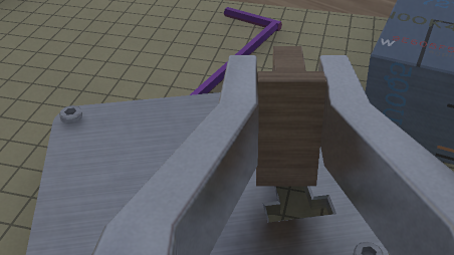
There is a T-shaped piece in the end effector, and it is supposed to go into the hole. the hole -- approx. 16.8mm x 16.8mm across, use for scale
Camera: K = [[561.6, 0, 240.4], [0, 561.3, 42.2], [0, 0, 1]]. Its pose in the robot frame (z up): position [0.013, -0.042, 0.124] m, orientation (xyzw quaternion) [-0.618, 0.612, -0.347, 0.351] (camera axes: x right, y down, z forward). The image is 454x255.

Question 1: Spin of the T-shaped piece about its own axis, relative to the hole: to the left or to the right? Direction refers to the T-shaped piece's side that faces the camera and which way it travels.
left

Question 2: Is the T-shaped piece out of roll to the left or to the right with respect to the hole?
left

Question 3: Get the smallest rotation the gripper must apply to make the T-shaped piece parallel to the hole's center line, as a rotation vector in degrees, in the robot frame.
[0, 0, 0]

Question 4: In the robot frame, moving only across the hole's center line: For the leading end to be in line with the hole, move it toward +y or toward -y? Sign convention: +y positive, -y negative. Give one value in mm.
-2.6

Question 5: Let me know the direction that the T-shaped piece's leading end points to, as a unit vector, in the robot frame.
[0.00, 0.00, -1.00]

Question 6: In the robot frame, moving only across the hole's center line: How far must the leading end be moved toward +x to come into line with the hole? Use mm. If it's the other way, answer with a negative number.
-4.0

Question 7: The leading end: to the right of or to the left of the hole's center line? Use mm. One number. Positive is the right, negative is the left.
-3.0

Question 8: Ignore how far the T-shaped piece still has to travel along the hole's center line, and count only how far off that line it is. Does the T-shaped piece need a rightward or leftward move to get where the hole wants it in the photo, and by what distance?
Rightward, 3.0 mm

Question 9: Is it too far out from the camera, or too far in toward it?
Too far out from the camera, 3.7 mm.

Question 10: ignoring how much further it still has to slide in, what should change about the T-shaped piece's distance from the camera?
make it closer
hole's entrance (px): (294, 192)
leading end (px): (284, 165)
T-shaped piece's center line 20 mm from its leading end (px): (287, 106)
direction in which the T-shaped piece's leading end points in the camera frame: [0.00, 0.86, 0.51]
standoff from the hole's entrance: 5.7 mm
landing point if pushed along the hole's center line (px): (283, 181)
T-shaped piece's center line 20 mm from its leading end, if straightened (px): (287, 106)
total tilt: 0°
